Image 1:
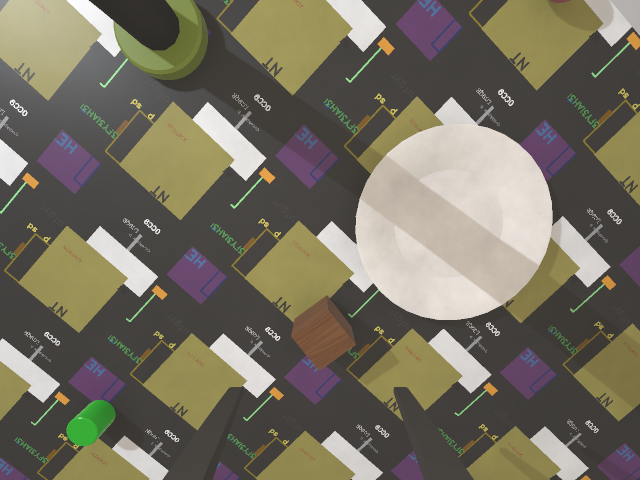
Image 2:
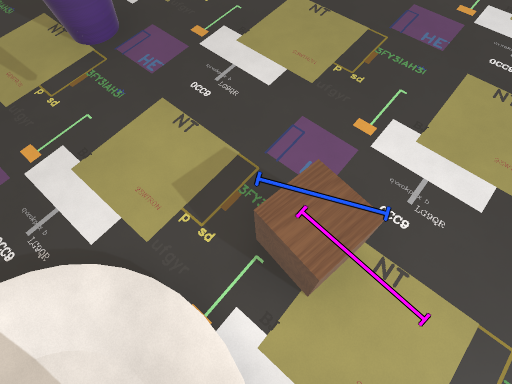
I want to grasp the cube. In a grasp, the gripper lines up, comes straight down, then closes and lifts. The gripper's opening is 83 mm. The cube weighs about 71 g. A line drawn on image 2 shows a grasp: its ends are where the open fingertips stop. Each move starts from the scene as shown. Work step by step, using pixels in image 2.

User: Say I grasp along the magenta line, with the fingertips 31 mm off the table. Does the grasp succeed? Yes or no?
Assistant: Open fingertips: [301, 211] and [424, 319]
Way in: a finger hits the cube at [295, 194].
Answer: No

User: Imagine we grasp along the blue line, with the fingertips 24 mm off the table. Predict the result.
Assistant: Open fingertips: [258, 178] and [387, 213]
Way in: clear.
The fingers overlap it by 25 mm from their tips.
They only catch its edge, so the first finger pushes it aside.
Answer: A finger catches its edge, and pushes it aside.
